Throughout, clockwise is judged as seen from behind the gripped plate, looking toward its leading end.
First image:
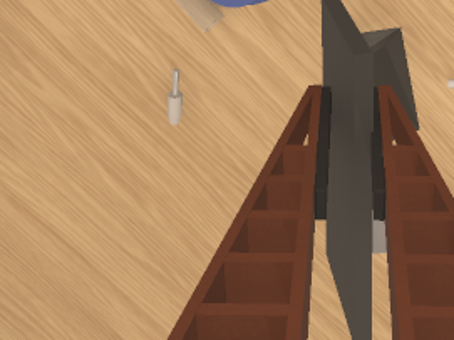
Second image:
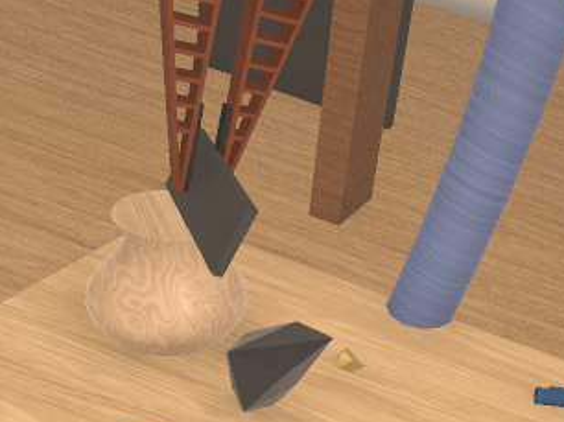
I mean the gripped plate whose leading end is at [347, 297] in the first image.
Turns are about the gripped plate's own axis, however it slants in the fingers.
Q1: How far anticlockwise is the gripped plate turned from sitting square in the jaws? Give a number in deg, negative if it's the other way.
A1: 14.6
